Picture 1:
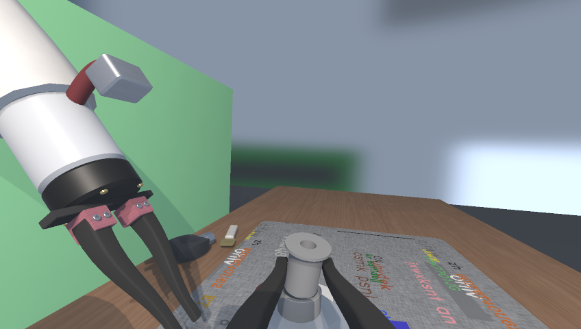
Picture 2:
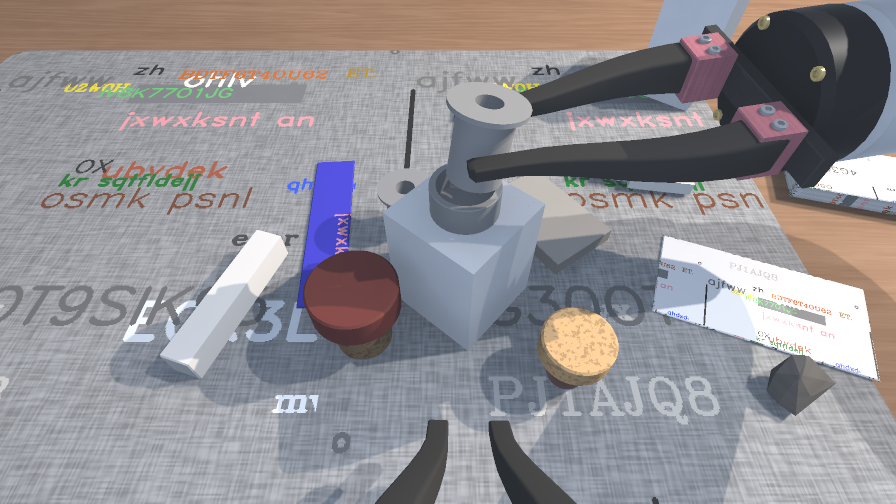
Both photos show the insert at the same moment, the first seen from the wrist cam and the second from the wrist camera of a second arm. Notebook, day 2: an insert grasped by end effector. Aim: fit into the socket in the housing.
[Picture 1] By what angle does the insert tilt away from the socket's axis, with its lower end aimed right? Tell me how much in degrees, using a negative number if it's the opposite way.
-6

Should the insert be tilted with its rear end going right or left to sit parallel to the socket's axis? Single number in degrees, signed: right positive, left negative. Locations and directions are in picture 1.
-6

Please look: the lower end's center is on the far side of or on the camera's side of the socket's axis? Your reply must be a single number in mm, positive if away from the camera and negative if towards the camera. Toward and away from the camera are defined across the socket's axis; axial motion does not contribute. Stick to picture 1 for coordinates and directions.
-3.5

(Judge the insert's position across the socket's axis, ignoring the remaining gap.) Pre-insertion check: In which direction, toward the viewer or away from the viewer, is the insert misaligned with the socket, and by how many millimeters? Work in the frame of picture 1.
Toward the viewer, 3.5 mm

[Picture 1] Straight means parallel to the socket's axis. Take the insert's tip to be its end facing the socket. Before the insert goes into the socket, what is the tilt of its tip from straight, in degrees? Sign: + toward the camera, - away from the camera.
-8°

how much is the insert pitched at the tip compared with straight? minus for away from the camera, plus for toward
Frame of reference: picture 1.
-8°
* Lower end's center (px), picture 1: (300,285)
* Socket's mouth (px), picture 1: (300,288)
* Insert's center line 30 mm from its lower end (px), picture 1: (307,248)
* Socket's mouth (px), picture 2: (465,184)
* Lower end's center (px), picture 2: (474,175)
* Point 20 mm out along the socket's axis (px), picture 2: (467,146)
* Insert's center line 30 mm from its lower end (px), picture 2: (488,109)
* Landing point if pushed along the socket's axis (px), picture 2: (473,183)
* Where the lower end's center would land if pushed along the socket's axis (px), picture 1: (300,291)

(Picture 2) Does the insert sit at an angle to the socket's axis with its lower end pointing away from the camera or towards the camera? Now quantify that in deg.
Towards, 8 deg
